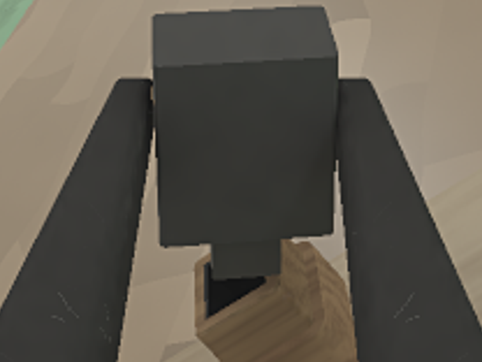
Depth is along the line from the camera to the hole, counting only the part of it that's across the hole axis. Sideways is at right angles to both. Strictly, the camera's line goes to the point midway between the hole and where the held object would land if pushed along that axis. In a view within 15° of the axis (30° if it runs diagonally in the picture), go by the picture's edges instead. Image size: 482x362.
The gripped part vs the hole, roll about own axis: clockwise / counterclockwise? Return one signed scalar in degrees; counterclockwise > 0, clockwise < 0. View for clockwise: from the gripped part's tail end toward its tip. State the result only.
2
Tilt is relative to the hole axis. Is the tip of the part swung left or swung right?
It's swung left.
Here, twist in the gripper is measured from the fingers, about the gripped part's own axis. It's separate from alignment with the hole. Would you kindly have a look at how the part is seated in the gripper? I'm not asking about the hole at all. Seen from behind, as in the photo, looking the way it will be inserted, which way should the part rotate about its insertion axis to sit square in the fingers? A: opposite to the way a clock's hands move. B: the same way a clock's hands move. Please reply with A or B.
B
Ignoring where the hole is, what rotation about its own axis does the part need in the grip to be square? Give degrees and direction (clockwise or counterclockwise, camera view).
6° clockwise
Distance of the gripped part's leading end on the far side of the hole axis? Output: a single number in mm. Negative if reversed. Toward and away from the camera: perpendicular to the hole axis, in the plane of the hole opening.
-4
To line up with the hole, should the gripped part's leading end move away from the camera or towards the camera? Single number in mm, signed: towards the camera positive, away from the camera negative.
-4
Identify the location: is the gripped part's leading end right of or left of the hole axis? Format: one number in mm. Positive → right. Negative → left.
3
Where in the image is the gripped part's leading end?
[243, 253]
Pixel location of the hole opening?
[233, 273]
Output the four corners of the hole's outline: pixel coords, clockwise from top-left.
[205, 265], [258, 232], [264, 282], [207, 317]
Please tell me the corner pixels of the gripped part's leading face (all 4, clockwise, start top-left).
[210, 233], [272, 228], [279, 274], [214, 279]
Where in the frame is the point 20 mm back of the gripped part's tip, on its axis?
[243, 142]
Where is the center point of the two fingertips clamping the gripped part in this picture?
[243, 100]
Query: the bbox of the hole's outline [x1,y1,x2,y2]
[205, 232, 264, 317]
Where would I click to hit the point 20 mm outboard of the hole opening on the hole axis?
[155, 190]
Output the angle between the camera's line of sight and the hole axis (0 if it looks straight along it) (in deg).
55
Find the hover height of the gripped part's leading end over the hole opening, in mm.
4
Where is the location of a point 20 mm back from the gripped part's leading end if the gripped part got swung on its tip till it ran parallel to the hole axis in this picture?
[164, 167]
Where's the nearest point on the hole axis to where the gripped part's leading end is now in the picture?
[219, 258]
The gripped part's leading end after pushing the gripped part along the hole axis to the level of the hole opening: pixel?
[258, 269]
